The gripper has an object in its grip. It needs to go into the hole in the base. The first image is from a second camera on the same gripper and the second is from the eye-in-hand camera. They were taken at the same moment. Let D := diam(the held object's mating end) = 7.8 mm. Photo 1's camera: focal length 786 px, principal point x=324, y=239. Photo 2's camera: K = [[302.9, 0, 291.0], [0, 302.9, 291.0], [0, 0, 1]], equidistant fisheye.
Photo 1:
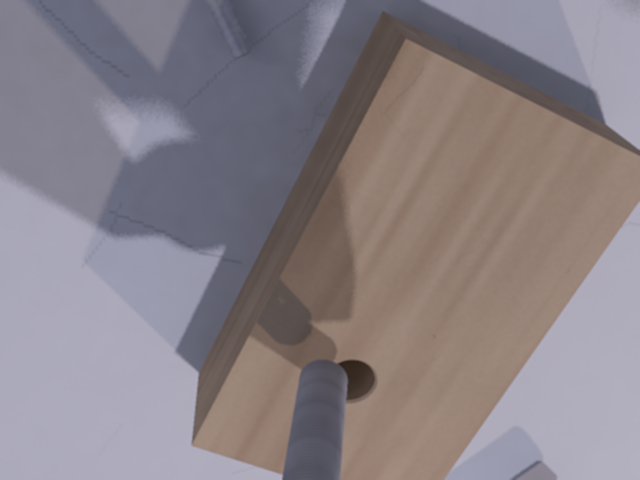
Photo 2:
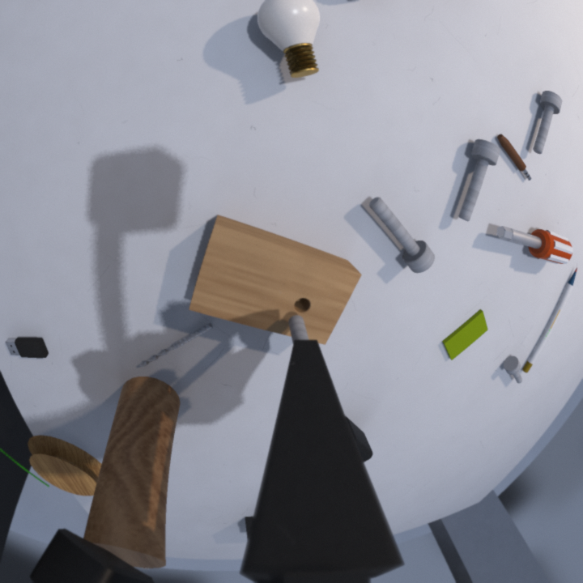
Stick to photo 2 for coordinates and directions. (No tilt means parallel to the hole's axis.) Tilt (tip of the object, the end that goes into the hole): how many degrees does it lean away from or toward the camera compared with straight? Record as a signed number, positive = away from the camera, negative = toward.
-7.8°
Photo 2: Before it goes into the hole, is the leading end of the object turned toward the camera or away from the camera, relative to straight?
toward
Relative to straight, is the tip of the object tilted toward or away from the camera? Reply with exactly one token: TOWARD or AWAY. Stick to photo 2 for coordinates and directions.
TOWARD
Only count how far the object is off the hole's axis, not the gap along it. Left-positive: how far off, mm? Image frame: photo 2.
6.0 mm
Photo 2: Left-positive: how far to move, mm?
-6.0 mm
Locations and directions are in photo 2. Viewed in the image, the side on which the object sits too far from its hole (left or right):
Left
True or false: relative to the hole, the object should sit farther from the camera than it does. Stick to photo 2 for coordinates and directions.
False
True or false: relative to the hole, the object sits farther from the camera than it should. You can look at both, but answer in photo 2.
True
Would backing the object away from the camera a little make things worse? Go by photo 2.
Yes
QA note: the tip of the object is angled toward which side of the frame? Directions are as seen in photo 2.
Right
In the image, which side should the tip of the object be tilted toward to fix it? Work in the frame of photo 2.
Left
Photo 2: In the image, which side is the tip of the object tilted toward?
Right
